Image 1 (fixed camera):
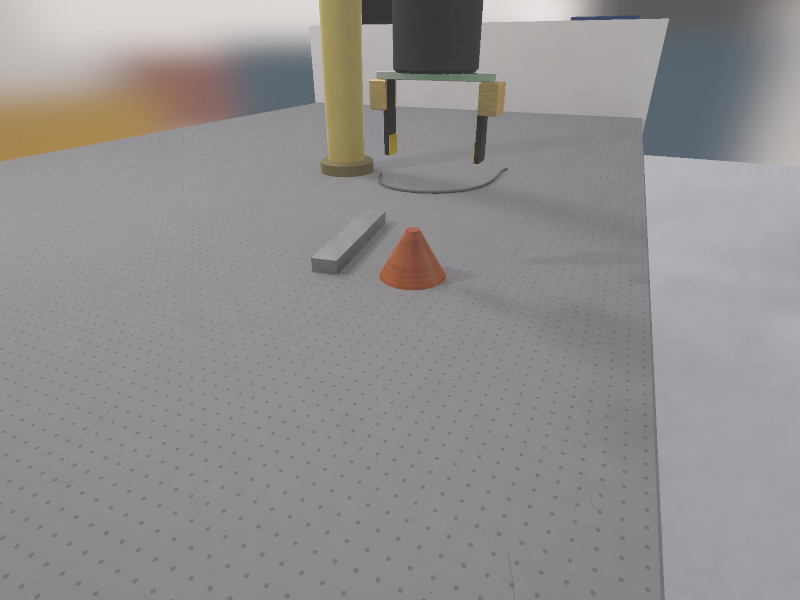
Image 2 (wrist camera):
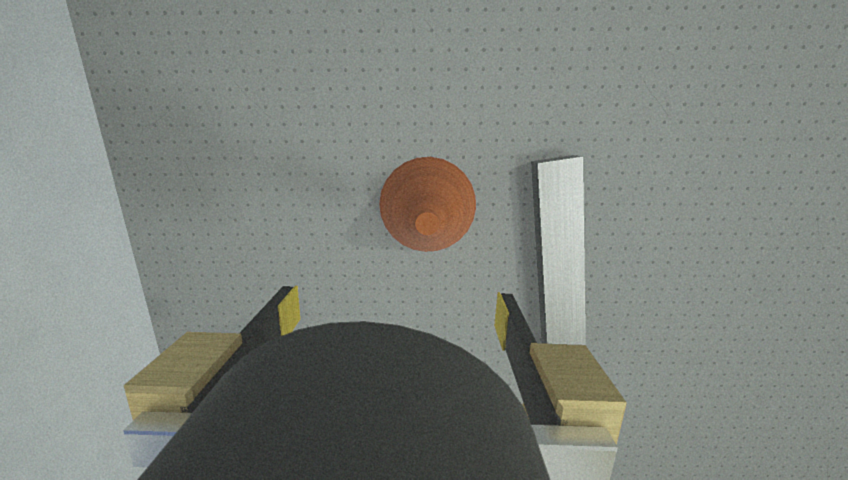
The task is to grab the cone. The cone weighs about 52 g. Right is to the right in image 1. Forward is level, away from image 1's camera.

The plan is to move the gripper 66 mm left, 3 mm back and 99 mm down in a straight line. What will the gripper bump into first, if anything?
The cone
